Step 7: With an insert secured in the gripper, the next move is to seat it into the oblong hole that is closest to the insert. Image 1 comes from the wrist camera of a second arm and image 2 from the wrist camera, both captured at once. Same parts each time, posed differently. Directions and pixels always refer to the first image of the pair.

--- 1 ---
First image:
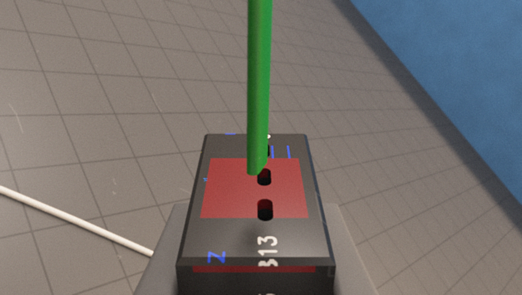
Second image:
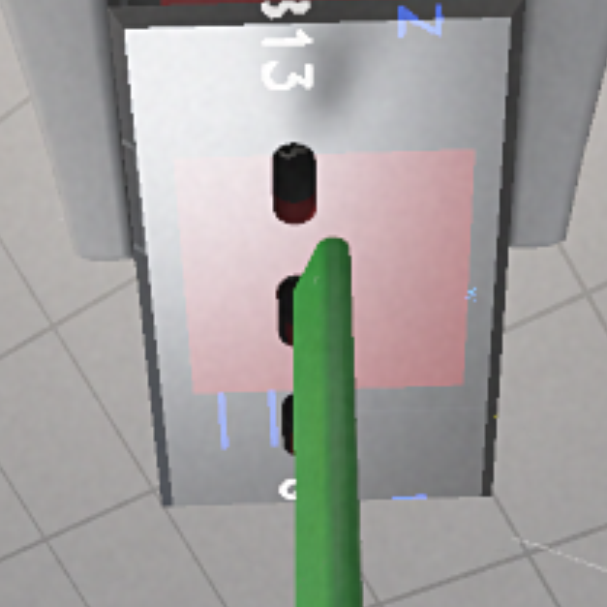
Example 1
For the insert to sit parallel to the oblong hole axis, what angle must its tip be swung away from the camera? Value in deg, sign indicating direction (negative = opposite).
0.5
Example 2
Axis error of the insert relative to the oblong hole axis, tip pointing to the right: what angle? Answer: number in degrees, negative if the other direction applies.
-0.9
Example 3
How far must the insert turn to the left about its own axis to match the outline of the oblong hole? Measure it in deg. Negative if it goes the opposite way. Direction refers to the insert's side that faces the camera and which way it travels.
-22.4
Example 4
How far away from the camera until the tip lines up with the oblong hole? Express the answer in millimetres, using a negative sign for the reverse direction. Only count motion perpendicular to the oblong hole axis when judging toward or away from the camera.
0.8
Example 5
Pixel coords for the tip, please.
(257, 166)
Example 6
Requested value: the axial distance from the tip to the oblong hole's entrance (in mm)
13.5

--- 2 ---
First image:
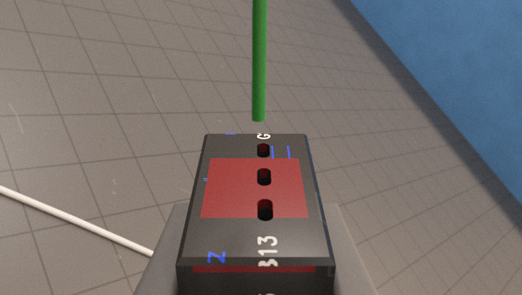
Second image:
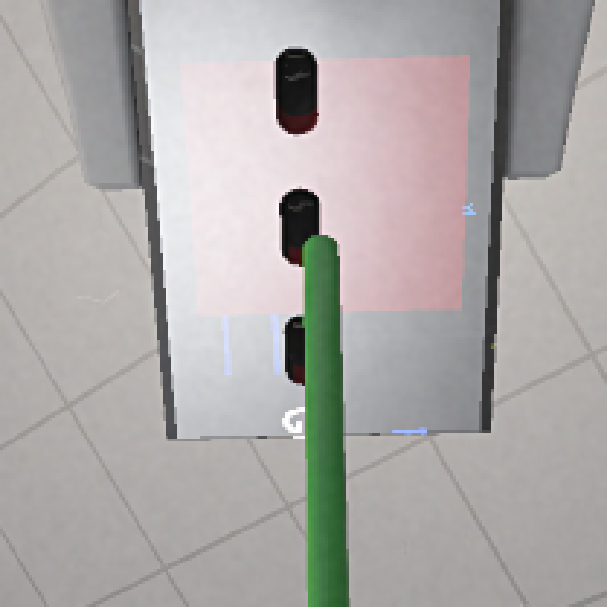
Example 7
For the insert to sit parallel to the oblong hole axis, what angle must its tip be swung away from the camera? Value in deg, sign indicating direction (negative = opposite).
5.5
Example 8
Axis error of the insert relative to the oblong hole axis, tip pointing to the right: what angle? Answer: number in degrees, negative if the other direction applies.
-0.4
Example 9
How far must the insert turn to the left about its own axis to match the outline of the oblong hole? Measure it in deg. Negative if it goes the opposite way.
0.0
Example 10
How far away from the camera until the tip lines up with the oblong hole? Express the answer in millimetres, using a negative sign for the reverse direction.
-3.3
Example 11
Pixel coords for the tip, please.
(258, 115)
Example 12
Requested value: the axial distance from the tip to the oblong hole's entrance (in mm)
25.3

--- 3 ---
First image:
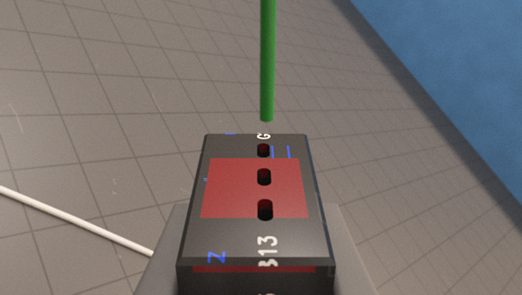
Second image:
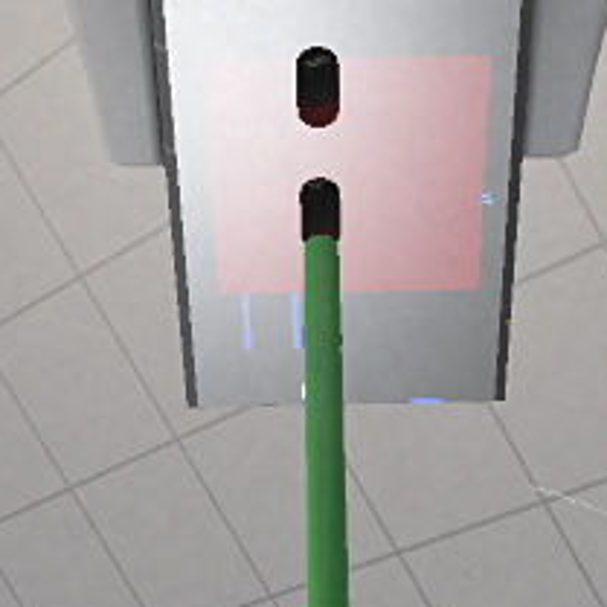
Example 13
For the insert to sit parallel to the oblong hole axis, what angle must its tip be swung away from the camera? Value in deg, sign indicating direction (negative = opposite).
0.0
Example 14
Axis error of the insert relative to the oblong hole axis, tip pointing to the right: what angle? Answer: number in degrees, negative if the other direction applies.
0.0
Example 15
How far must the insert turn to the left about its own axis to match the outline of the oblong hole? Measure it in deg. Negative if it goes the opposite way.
0.0
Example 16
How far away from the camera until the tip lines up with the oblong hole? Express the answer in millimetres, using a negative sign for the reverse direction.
0.0
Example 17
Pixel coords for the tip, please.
(266, 114)
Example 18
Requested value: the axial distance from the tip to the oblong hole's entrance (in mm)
27.3

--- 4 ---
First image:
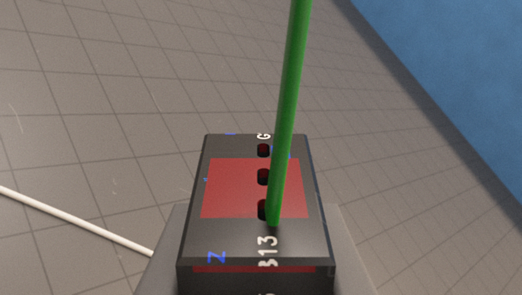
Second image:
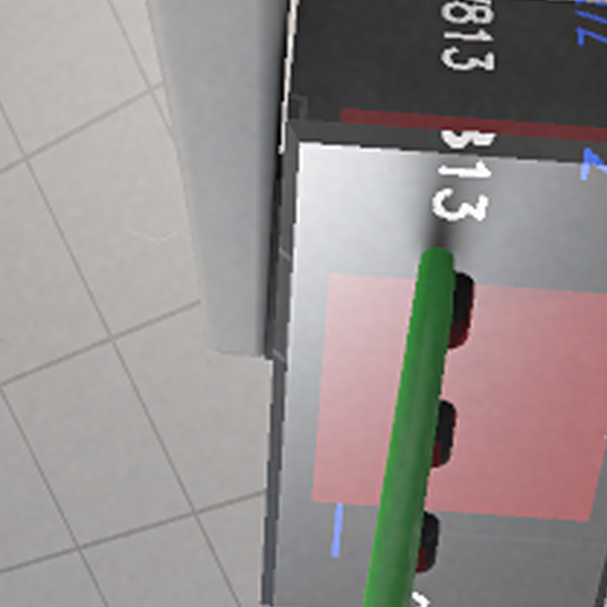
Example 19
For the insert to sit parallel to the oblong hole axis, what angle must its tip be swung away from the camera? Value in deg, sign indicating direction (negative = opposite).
0.0
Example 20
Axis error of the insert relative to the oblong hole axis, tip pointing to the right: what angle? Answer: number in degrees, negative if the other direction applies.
-5.2
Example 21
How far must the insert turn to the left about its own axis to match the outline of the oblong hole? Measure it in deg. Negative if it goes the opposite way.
4.1
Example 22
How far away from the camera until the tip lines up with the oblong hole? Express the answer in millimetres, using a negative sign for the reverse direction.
4.0
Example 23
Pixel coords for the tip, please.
(271, 215)
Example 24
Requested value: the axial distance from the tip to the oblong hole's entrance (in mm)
1.3
